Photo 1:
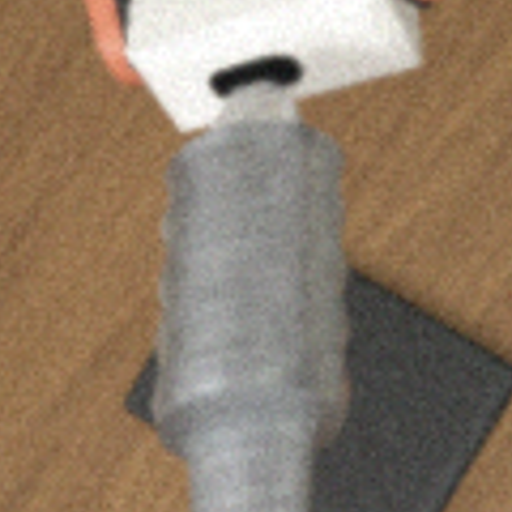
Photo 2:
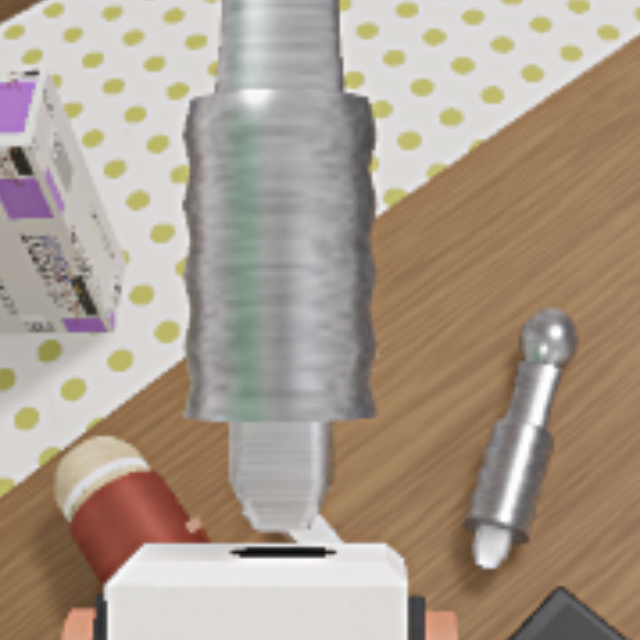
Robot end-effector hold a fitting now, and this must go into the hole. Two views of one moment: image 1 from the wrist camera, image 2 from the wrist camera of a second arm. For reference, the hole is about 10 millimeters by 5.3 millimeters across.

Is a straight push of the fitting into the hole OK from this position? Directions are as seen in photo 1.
Yes. It's lined up and straight, so slide it straight in.
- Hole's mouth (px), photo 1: [255, 77]
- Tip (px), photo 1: [256, 93]
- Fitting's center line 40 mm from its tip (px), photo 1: [249, 433]
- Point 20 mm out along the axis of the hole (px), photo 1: [251, 230]
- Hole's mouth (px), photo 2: [283, 552]
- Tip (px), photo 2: [282, 528]
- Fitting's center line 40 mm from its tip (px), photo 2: [279, 95]
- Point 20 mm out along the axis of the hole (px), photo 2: [281, 336]
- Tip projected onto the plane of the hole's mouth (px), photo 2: [282, 552]
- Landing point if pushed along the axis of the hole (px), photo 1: [256, 77]

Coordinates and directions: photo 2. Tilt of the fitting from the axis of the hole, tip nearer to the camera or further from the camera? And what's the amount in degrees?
0°
